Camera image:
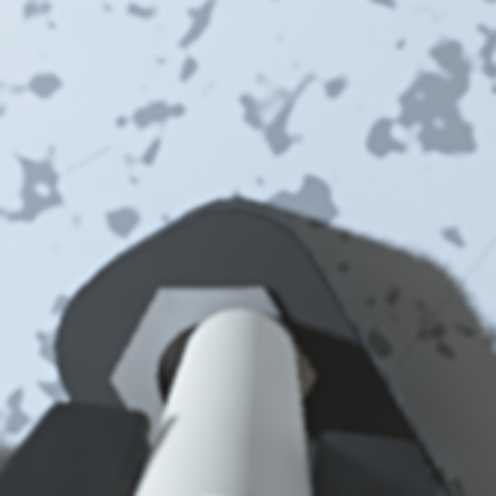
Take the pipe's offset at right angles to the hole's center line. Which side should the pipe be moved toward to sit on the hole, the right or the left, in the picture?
left

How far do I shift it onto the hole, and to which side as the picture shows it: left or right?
3 mm to the left

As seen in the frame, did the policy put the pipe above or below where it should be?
Above

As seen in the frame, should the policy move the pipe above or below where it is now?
Below

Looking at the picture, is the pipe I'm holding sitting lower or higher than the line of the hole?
higher
